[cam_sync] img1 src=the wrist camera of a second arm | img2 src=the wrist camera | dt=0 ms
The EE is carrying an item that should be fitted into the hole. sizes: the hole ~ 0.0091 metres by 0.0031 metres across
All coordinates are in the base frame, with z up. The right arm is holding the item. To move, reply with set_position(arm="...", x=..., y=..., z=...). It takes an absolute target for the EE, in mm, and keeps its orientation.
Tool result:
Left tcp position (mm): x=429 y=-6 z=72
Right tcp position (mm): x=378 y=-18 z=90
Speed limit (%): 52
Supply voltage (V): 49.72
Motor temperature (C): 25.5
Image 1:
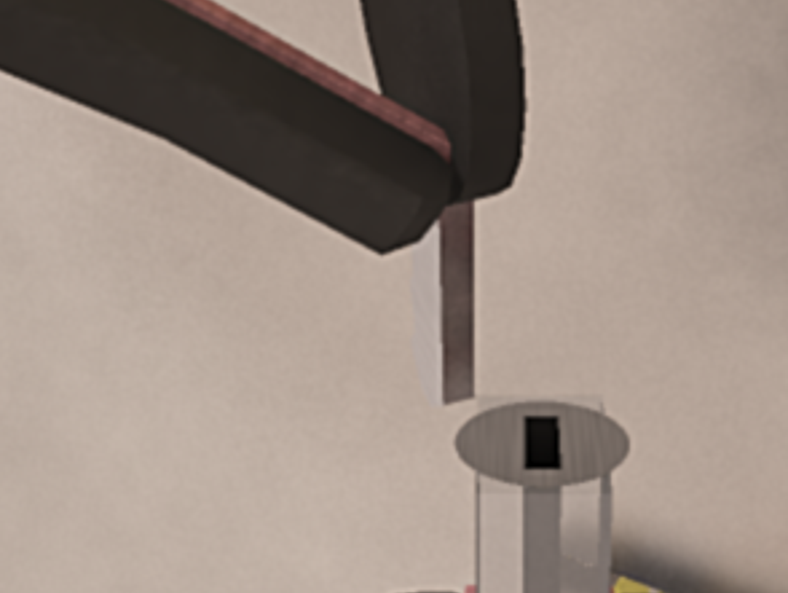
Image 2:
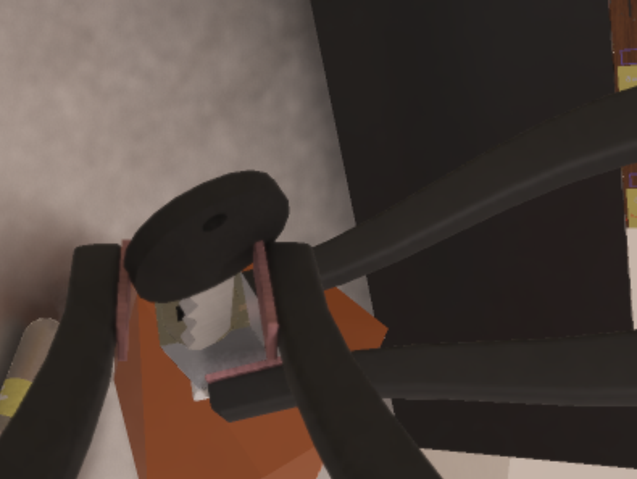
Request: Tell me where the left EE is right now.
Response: x=429 y=-6 z=72
